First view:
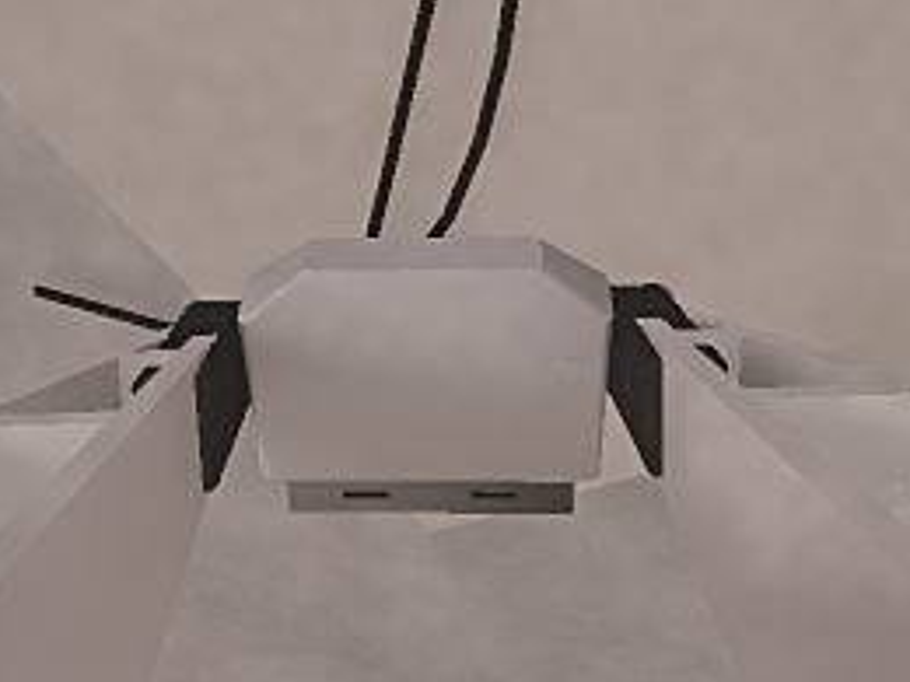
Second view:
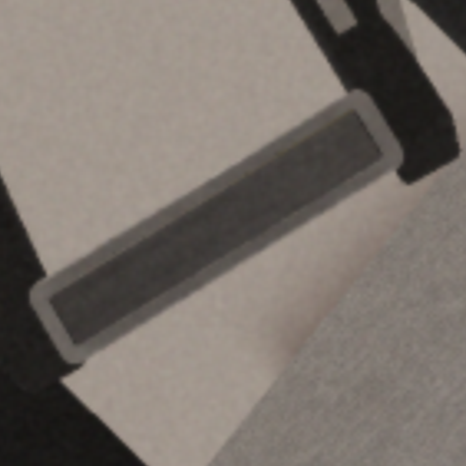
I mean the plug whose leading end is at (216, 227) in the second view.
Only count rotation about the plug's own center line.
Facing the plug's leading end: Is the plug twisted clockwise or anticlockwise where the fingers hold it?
Anticlockwise

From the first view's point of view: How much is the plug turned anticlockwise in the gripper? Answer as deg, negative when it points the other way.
-2.6

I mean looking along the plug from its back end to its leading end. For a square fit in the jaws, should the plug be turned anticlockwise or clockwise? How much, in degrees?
Anticlockwise, 2.6°
